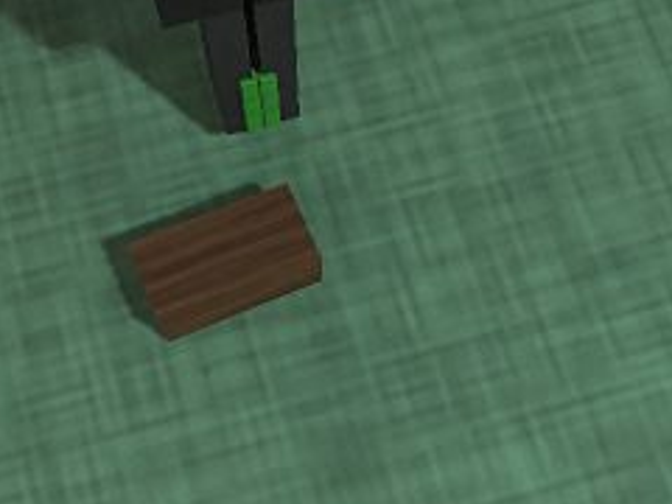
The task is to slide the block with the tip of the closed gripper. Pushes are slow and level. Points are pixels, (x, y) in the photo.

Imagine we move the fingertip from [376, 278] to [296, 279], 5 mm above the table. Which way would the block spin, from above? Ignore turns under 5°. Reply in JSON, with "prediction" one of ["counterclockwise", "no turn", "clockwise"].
{"prediction": "no turn"}
